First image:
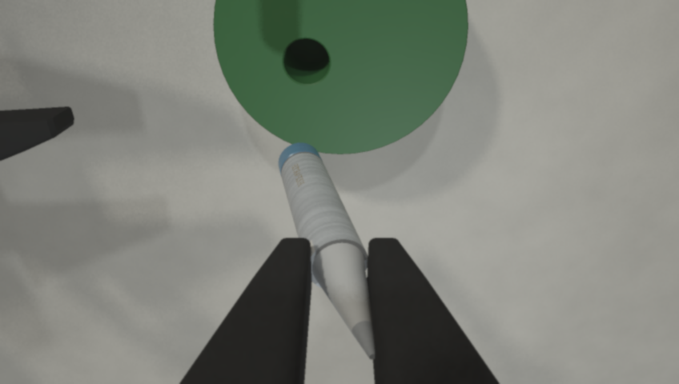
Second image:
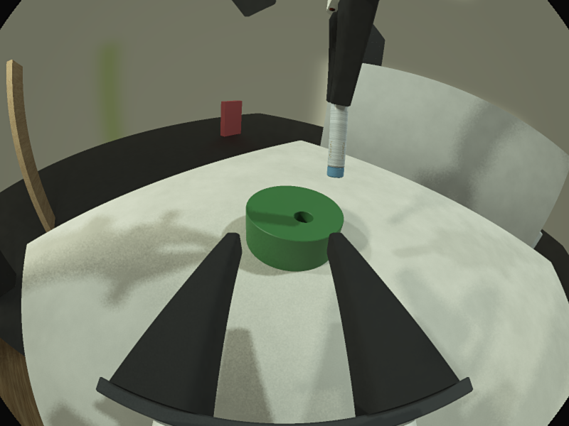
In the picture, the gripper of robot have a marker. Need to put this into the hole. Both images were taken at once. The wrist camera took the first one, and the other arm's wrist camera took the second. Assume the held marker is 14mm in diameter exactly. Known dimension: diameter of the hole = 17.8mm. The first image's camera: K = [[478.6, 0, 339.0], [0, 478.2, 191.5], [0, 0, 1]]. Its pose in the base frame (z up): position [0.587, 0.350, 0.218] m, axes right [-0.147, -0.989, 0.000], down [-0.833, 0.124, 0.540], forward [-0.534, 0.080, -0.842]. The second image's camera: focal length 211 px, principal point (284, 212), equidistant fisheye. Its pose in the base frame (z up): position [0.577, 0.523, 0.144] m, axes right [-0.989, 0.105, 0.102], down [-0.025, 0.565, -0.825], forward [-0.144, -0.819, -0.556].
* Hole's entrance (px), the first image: (306, 62)
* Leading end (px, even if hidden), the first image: (299, 161)
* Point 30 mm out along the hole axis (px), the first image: (301, 90)
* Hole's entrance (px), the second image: (303, 216)
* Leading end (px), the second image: (335, 176)
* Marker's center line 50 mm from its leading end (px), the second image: (339, 115)
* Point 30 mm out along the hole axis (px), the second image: (309, 187)
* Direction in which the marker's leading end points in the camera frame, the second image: [-0.03, 0.93, 0.35]
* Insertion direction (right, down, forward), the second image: [-0.10, 0.82, 0.56]
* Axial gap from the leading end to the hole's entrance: 43 mm
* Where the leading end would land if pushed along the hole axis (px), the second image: (324, 219)
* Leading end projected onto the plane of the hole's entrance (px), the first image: (306, 109)

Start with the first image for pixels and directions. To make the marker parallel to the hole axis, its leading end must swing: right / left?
Right

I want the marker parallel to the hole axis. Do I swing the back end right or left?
Left

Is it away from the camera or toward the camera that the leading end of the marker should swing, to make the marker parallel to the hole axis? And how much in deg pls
Toward, 7.0°

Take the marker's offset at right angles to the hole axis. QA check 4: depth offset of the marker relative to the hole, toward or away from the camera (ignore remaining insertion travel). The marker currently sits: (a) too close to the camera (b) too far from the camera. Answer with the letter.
b

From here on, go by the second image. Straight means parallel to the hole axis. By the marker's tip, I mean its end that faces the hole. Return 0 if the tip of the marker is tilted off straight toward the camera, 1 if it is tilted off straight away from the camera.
0

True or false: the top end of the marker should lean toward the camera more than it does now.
True

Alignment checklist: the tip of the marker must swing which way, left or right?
left

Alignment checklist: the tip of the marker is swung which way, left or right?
right
